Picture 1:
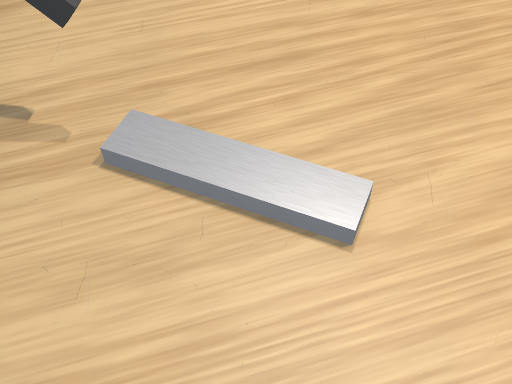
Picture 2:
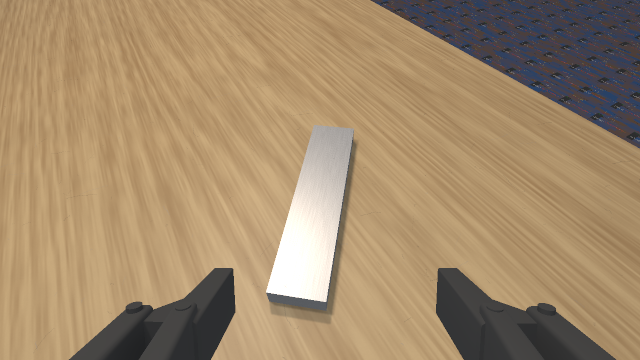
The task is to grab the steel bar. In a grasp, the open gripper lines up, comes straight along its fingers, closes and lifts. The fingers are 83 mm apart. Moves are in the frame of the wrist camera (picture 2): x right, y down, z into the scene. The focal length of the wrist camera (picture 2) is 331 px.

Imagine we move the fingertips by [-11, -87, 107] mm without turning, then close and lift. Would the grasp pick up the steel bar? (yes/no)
no

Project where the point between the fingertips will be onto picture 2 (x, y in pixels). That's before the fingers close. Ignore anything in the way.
[313, 123]

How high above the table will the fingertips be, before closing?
55 mm

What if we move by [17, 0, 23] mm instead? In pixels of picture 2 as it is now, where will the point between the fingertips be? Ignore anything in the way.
[368, 274]

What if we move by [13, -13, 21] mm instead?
[361, 248]

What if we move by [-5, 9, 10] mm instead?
[322, 304]
